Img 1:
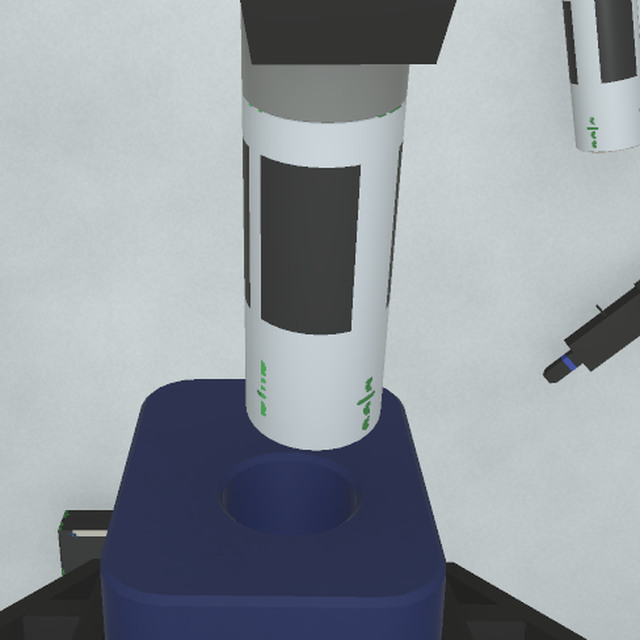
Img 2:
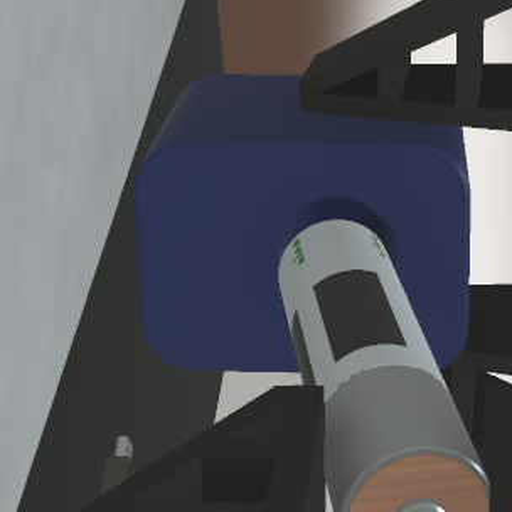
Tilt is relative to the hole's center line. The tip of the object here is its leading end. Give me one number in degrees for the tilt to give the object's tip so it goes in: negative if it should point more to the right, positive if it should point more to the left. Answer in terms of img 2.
-12°
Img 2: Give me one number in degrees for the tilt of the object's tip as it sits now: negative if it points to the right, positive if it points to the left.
+12°
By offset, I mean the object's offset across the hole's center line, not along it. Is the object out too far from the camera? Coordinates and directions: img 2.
No
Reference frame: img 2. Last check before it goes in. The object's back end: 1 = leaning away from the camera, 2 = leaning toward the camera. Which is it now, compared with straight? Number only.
2
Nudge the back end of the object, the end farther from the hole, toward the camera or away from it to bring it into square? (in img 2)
Away from it
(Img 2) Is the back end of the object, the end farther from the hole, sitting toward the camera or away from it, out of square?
Toward the camera
